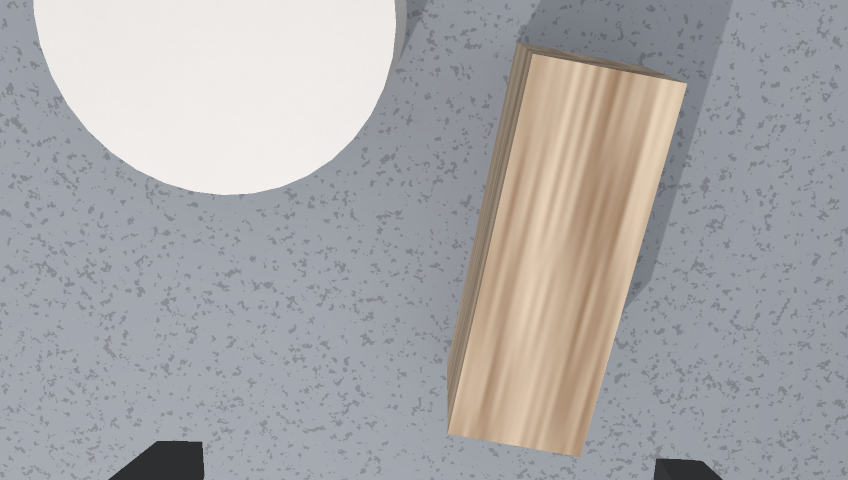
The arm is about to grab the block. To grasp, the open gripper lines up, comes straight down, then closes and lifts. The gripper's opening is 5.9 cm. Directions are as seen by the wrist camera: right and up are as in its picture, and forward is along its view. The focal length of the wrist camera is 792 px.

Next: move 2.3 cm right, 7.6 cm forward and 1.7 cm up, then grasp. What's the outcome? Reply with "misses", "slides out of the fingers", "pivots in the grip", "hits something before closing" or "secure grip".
secure grip

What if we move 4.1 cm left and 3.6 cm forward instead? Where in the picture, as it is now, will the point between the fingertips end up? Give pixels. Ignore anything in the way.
[194, 409]

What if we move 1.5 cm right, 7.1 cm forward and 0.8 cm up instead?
[493, 336]

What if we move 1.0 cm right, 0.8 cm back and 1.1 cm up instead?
[510, 391]

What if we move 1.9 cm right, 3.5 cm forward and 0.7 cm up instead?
[538, 371]
